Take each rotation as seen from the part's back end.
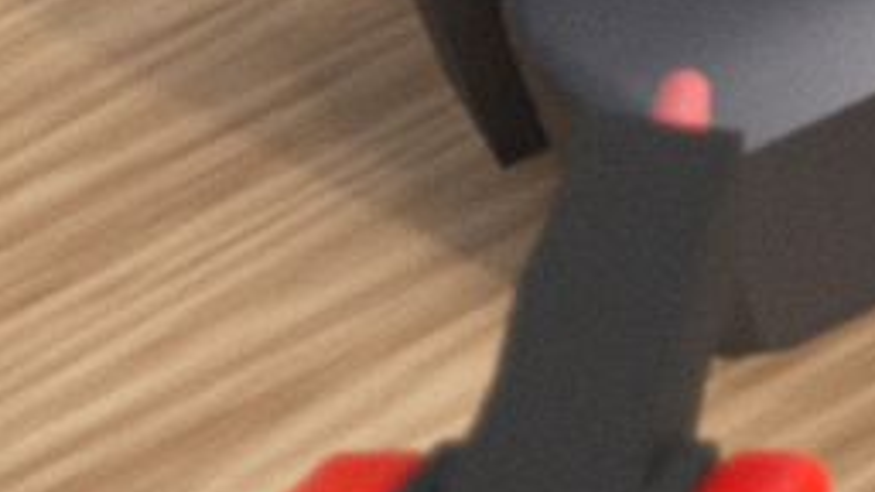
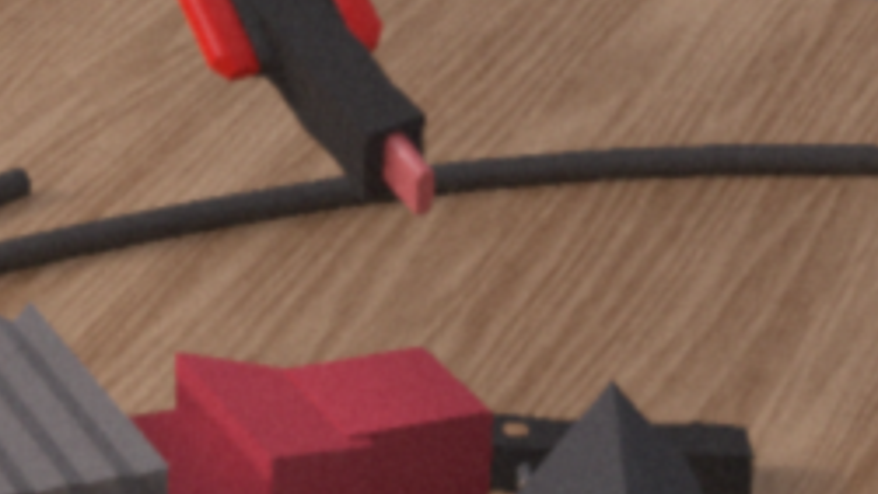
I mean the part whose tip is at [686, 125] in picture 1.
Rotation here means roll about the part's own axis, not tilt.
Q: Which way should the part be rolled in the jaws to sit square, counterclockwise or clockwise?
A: counterclockwise
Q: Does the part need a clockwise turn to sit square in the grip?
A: no
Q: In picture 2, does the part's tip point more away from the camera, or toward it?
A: toward
